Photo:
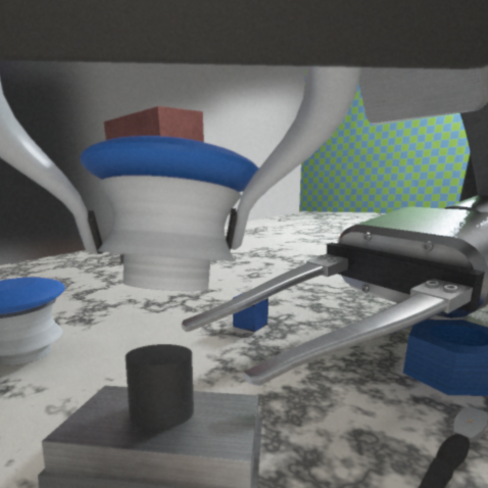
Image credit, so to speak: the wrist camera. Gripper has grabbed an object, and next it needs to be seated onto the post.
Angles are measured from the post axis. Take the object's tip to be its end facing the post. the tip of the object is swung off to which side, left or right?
left

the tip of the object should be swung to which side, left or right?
right

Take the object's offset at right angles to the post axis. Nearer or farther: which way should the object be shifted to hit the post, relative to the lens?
Nearer

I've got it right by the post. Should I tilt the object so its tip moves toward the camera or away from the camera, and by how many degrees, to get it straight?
Tip away from the camera, 2°

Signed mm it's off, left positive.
-3.6 mm

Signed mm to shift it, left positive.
3.6 mm
